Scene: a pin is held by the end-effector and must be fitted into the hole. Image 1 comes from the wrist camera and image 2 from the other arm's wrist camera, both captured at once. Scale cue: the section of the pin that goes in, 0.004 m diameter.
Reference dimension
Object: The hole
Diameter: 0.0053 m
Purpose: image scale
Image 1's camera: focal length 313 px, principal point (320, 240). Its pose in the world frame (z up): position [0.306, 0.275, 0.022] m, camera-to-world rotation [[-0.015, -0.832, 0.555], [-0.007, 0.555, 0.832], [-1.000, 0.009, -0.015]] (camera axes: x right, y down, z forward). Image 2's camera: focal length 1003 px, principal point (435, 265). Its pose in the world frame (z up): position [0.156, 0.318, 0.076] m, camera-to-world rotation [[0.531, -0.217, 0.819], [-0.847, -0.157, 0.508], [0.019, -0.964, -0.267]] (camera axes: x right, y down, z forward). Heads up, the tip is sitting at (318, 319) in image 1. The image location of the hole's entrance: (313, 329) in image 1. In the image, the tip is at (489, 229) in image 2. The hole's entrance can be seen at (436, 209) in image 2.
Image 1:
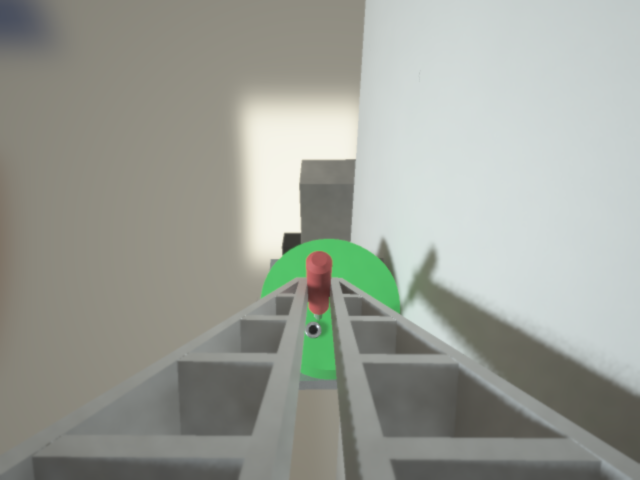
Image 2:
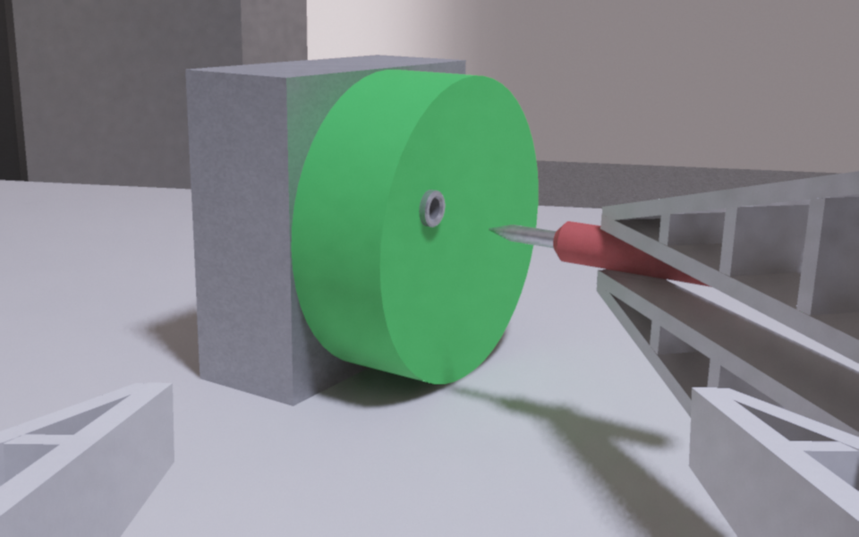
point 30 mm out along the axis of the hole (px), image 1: (312, 308)
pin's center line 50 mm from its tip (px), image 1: (319, 274)
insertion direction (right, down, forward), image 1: [-0.01, 0.56, 0.83]
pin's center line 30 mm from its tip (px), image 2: (606, 248)
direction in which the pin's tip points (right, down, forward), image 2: [-0.85, -0.16, 0.51]
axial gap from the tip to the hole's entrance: 15.0 mm
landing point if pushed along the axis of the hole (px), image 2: (435, 220)
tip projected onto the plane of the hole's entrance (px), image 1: (318, 329)
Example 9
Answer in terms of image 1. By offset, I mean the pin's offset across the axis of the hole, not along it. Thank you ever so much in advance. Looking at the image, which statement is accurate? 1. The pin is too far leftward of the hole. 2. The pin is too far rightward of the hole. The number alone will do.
2
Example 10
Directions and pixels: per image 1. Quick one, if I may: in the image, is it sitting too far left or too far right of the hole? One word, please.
right
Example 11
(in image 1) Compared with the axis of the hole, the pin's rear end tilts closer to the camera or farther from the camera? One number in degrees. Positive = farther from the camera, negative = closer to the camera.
0
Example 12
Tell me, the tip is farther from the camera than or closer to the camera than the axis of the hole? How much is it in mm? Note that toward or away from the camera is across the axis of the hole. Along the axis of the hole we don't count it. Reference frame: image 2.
farther, 0.7 mm
